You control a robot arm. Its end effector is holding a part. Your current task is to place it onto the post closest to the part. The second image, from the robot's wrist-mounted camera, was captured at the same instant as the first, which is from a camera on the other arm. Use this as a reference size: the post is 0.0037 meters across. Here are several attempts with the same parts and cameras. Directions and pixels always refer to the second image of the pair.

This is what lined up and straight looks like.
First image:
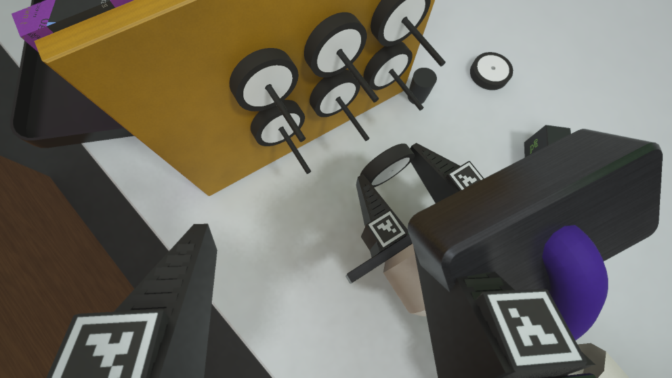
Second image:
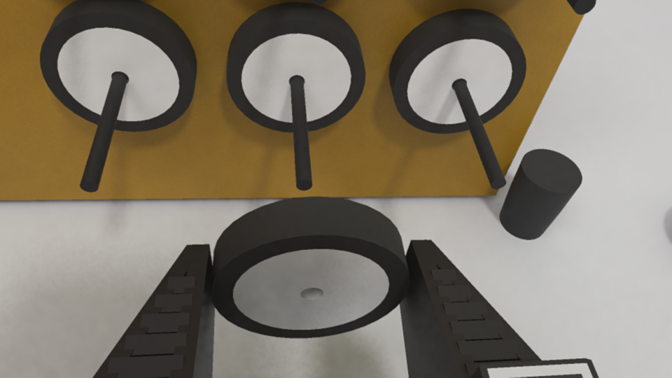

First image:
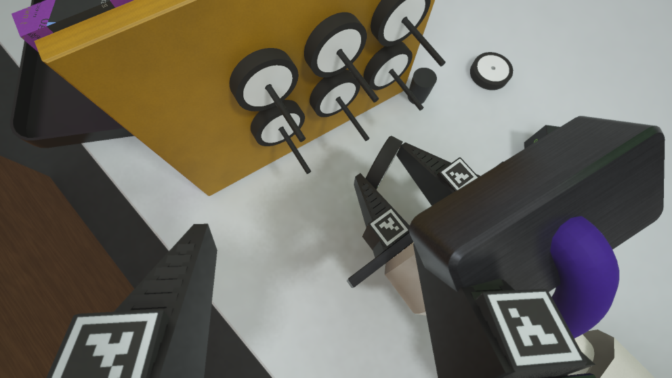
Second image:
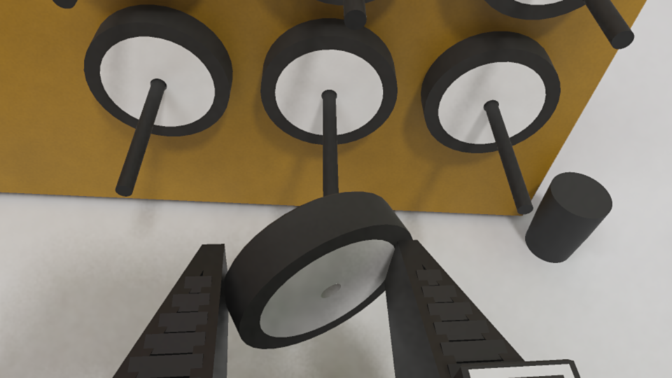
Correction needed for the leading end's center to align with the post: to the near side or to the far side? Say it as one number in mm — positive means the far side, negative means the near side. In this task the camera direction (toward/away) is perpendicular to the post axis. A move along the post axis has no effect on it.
+3.6
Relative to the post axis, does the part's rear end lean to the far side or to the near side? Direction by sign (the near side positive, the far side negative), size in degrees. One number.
-4
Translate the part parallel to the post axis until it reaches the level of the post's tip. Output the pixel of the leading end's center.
(310, 190)
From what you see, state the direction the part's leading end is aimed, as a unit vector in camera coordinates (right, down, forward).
[-0.48, -0.70, 0.53]
